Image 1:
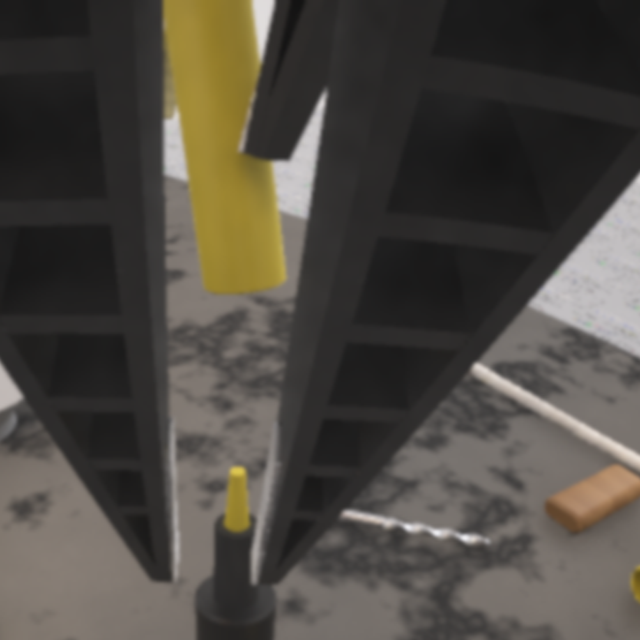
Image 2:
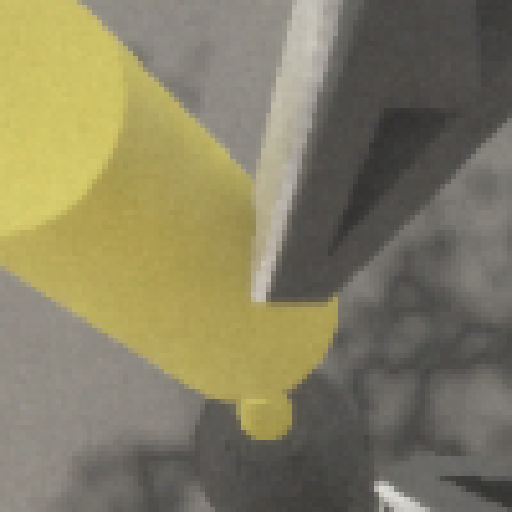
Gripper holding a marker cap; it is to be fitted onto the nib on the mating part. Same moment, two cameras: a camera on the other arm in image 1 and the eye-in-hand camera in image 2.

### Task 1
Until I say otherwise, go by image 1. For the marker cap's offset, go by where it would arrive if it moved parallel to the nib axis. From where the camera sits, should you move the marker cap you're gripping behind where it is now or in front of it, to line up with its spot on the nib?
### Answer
Behind

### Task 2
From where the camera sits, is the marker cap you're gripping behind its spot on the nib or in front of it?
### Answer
In front

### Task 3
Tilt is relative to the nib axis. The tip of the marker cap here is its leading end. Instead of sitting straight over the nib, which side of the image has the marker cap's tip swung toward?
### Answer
Right

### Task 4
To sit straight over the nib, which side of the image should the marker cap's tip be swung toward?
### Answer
Left

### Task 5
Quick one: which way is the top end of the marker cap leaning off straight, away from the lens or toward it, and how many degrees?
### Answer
Away from the lens, 6°

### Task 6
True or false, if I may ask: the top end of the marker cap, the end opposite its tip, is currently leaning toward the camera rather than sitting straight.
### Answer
False
